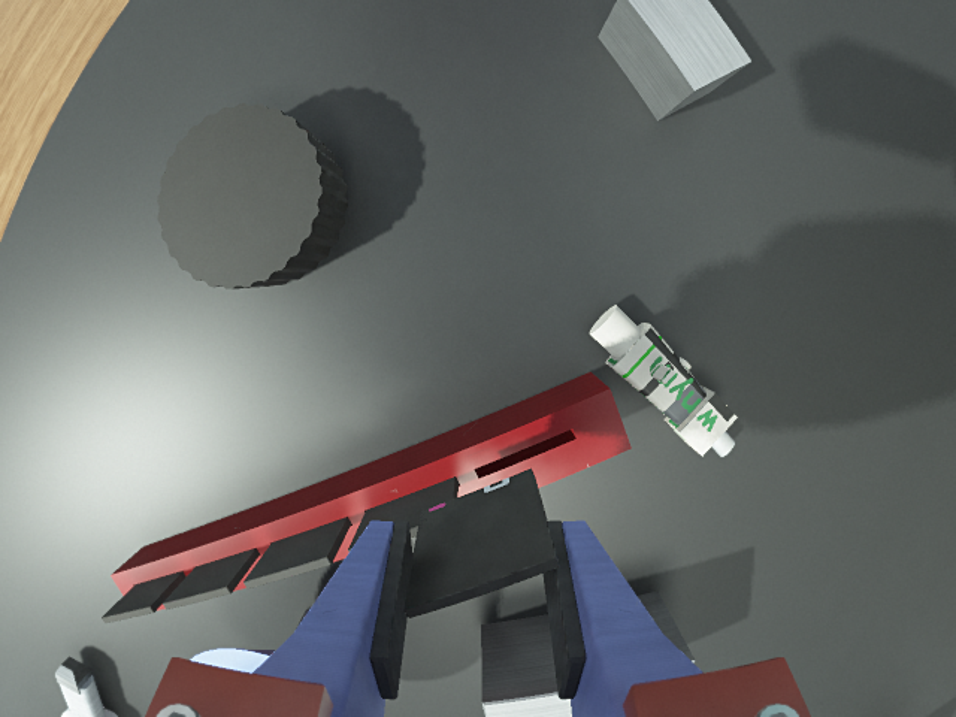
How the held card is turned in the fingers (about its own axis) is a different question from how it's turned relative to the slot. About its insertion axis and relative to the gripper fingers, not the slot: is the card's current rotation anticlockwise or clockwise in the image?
anticlockwise

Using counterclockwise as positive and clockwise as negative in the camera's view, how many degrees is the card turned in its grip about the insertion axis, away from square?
+23.6°

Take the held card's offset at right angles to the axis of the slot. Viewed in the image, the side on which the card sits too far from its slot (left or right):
Left

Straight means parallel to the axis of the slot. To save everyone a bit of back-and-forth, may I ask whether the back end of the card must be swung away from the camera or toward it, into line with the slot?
Toward

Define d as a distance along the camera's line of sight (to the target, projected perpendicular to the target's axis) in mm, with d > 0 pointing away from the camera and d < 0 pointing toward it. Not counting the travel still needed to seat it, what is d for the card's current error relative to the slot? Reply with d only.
0.8

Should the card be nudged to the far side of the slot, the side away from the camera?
No
